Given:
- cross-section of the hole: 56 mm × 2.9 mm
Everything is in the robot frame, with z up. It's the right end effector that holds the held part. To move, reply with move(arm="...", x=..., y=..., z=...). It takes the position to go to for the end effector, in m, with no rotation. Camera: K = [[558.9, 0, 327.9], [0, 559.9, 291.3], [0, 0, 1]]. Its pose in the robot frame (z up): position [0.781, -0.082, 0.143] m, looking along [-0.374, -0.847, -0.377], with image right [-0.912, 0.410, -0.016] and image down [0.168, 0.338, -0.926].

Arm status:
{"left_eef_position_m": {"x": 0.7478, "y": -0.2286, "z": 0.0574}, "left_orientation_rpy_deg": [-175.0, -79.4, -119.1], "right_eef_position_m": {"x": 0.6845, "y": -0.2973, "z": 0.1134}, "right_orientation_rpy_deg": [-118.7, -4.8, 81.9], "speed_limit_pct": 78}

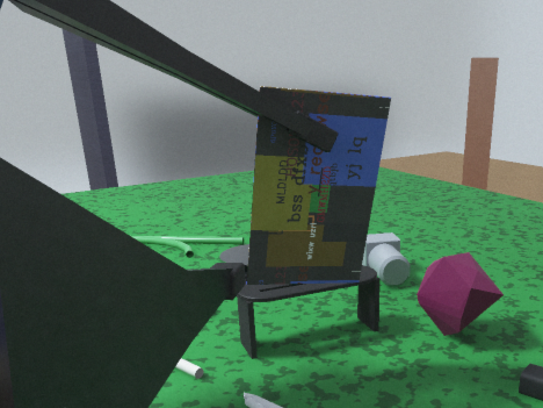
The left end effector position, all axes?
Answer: {"x": 0.7478, "y": -0.2286, "z": 0.0574}
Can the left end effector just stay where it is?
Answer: move(arm="left", x=0.7478, y=-0.2286, z=0.0574)
